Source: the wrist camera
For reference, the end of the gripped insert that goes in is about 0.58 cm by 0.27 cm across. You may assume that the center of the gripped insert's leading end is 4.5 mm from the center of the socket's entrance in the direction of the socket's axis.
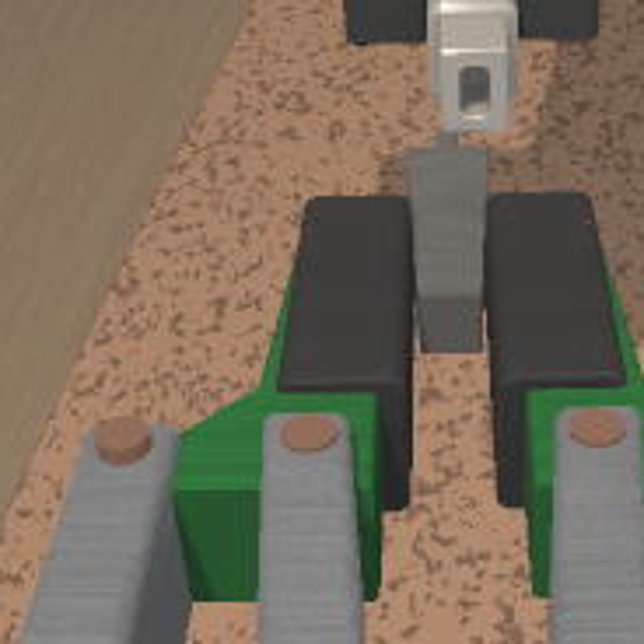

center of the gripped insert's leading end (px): (447, 151)
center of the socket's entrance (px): (474, 92)
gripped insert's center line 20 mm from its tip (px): (448, 235)
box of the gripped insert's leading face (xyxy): [435, 129, 458, 172]
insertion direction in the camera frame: [-0.01, -0.60, 0.80]
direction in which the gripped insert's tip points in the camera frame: [-0.02, -0.55, 0.84]
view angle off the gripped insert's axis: 27°
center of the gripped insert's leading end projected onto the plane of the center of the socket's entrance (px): (447, 132)
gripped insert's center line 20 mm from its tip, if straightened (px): (447, 244)
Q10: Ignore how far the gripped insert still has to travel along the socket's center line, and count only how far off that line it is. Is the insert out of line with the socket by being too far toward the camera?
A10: No
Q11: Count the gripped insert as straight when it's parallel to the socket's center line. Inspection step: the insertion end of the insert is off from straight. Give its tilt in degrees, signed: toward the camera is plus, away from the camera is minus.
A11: -3°
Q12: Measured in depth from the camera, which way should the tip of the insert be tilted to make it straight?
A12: Toward the camera
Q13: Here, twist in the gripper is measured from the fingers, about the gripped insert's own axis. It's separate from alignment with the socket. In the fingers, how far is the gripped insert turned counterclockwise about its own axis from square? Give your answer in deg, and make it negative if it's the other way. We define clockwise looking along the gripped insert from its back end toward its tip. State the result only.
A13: 0
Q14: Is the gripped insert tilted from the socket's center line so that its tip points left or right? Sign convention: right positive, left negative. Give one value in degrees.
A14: 0
